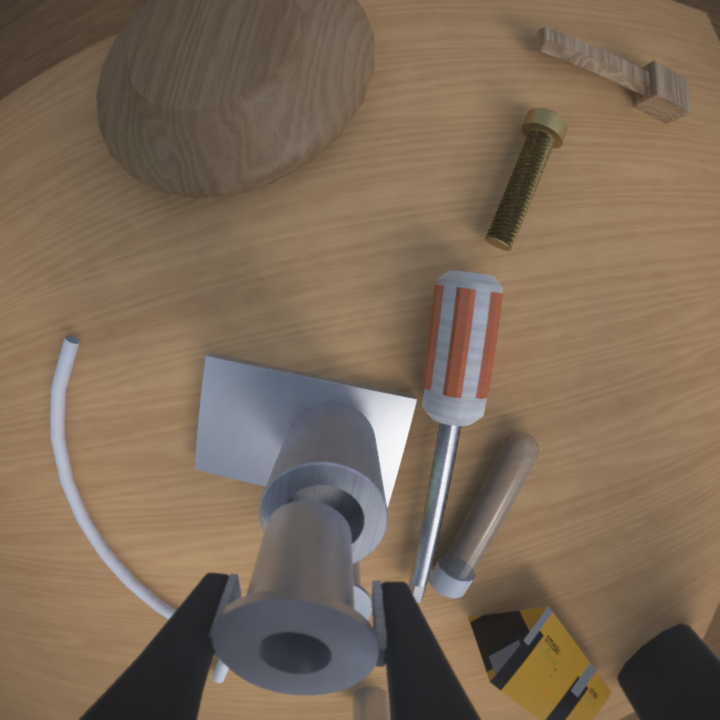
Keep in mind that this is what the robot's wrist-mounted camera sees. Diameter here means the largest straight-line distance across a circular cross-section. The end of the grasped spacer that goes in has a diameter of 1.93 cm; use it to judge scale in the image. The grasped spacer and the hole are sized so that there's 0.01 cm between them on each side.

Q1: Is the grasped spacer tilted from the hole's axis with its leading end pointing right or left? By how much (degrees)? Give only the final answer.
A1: Left, 1 degree

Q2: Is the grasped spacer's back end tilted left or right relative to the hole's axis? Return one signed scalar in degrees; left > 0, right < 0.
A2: -1

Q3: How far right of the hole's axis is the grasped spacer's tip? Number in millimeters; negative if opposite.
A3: -2.9

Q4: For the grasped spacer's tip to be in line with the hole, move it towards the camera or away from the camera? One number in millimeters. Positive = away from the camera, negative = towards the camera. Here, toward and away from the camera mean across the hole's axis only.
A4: -0.5

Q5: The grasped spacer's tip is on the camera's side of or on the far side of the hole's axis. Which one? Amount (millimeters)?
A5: Far side, 0.5 mm
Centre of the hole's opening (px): (323, 520)
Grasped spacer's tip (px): (308, 536)
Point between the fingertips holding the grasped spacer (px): (305, 589)
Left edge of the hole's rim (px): (282, 514)
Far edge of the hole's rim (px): (318, 552)
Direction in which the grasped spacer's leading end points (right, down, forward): [-0.04, -0.19, 0.98]
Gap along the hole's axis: 6.6 mm
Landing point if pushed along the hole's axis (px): (310, 520)
